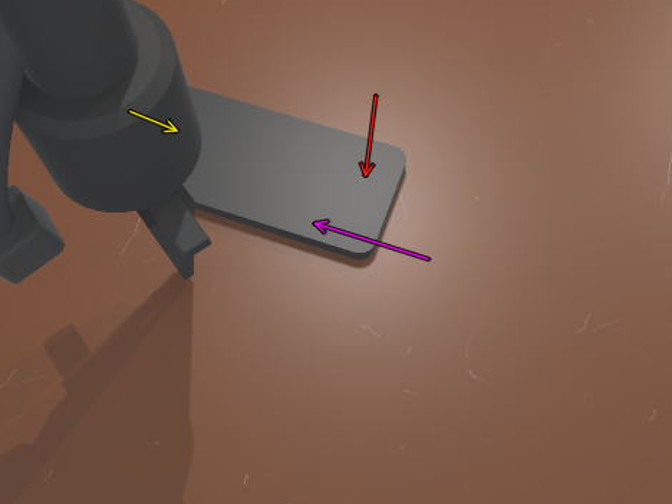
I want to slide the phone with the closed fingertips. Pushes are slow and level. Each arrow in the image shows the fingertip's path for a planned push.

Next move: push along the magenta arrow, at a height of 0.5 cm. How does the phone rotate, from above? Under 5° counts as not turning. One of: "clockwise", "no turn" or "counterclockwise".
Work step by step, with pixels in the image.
The push goes from (428, 259) to (315, 223).
In the image, it goes mostly left.
The center of mass is at (267, 168).
The push's line passes below the center of mass.
Pushing left, below the center of mass, turns it clockwise.
Answer: clockwise
